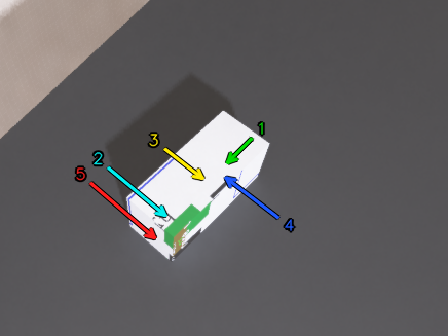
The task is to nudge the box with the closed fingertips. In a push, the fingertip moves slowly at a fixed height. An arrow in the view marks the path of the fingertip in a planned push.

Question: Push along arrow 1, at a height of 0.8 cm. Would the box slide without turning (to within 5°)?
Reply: Yes
